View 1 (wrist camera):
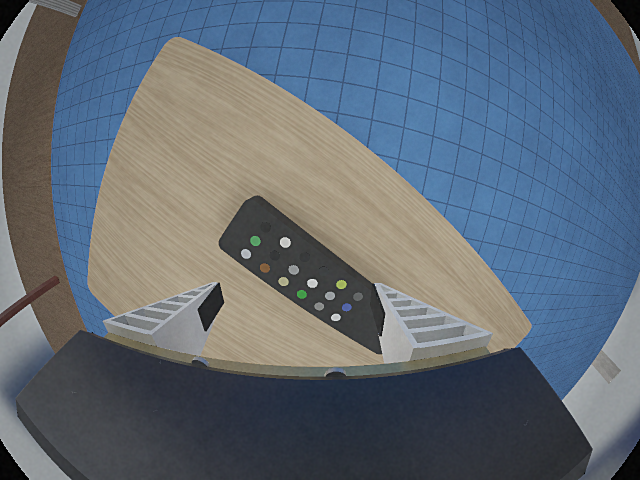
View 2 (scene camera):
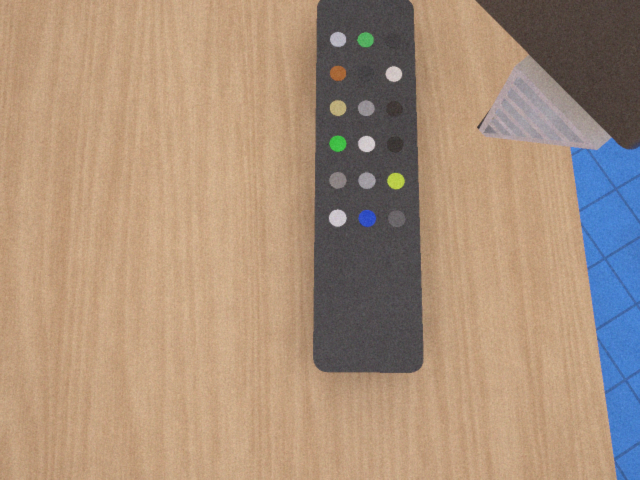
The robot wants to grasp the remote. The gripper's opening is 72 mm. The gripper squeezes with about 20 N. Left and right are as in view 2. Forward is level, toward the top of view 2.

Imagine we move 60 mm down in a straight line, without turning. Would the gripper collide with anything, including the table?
Yes.
